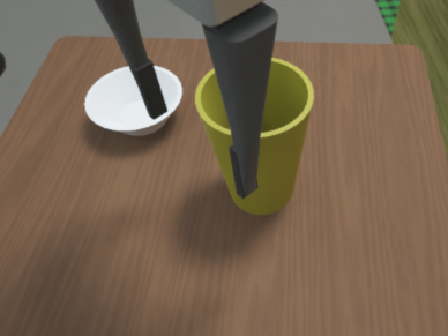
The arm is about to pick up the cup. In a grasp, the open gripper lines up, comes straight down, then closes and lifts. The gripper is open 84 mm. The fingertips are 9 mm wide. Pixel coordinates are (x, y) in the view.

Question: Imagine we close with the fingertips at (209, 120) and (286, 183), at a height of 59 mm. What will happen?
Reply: It's held firmly, and lifts cleanly.
